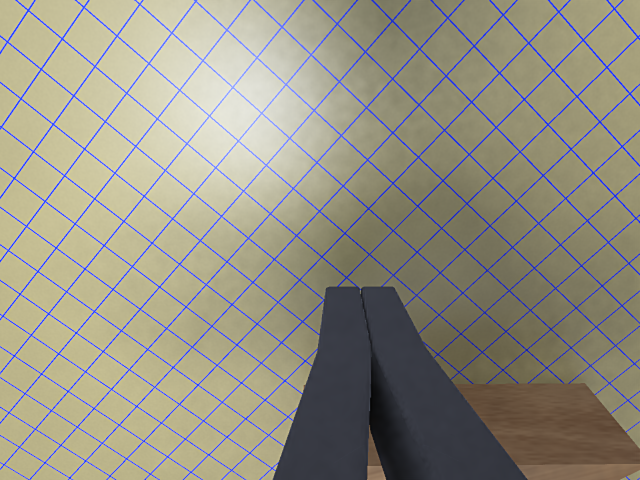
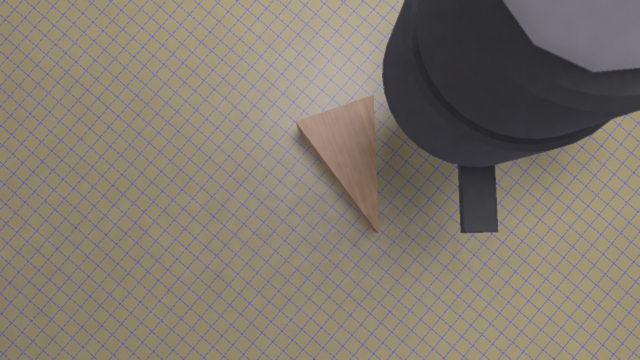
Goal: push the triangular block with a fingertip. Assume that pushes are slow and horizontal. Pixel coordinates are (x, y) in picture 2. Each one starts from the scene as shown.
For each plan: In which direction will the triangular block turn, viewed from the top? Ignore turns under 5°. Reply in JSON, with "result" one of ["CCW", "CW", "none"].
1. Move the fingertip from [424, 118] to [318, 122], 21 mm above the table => {"result": "CCW"}
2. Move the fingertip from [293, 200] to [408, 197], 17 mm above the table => {"result": "CCW"}
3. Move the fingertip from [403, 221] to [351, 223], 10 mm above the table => {"result": "CW"}
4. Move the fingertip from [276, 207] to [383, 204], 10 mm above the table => {"result": "CCW"}
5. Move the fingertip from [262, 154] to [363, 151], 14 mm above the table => {"result": "CW"}
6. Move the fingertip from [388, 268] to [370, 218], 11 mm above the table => {"result": "none"}
